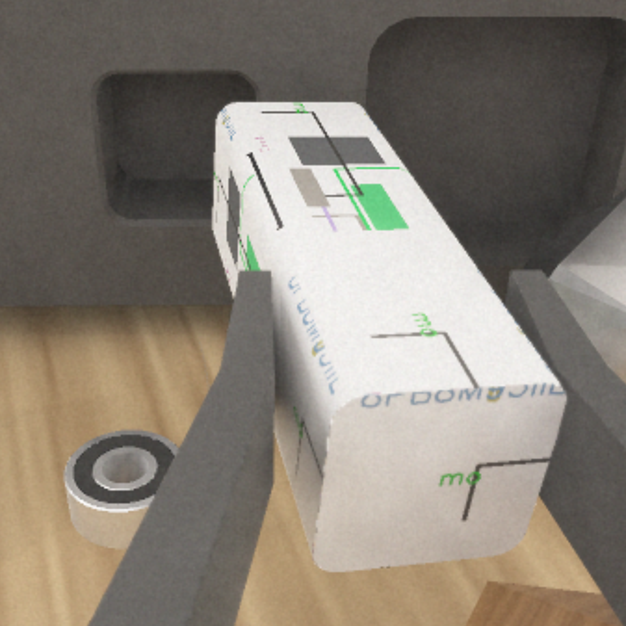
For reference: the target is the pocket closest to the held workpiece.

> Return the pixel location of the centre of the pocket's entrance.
[179, 152]
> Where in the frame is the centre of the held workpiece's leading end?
[288, 174]
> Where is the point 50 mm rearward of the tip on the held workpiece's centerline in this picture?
[357, 319]
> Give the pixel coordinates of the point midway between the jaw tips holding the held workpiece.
[386, 326]
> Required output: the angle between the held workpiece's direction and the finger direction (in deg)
10°
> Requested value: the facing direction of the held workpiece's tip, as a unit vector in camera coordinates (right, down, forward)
[-0.20, -0.60, 0.78]
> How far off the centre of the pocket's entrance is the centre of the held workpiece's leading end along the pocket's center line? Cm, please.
1.06 cm
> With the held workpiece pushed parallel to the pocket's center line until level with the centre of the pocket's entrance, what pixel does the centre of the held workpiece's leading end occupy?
[286, 151]
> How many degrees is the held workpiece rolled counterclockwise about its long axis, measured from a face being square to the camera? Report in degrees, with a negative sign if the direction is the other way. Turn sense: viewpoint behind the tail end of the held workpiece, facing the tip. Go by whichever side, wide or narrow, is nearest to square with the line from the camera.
-28
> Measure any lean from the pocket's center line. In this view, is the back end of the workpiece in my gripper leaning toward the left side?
No
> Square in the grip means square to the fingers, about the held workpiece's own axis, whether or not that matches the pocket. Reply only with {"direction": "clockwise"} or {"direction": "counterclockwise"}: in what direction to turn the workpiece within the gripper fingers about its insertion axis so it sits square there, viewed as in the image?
{"direction": "counterclockwise"}
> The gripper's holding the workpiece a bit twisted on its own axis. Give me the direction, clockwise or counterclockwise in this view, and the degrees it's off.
Clockwise, 3°
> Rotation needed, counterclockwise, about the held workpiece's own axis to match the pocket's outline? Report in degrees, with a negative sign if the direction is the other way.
4
